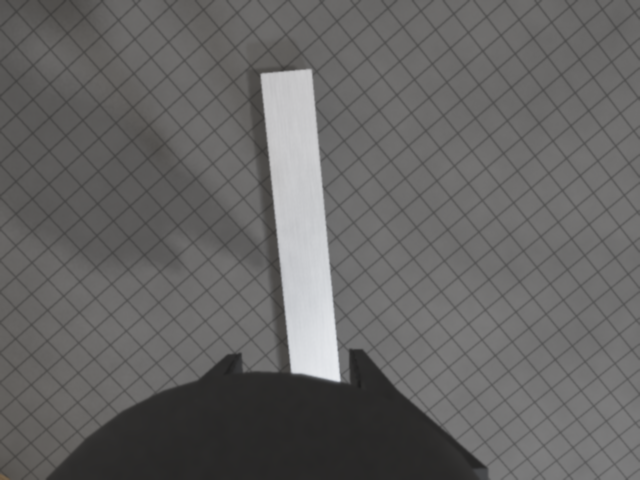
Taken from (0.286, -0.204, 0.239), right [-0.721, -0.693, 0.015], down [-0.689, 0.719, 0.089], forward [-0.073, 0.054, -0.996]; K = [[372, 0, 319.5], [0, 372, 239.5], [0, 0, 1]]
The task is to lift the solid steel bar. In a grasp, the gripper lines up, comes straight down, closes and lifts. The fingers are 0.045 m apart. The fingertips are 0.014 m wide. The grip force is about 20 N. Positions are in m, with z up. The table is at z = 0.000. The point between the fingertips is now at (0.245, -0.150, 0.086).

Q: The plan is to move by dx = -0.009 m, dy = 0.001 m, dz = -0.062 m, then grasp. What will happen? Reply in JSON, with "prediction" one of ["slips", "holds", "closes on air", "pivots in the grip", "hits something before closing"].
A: {"prediction": "closes on air"}

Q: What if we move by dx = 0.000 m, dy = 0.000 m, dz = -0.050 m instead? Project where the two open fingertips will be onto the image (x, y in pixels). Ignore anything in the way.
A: (260, 328) and (340, 326)

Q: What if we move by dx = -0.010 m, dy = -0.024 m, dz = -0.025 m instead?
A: (300, 325) and (392, 322)

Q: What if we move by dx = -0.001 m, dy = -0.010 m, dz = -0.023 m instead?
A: (268, 333) and (360, 329)

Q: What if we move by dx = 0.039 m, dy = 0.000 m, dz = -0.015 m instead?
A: (186, 296) and (284, 293)

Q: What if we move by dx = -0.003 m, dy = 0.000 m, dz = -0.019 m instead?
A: (254, 354) and (349, 350)

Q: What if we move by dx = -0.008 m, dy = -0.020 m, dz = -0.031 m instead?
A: (293, 325) and (382, 321)
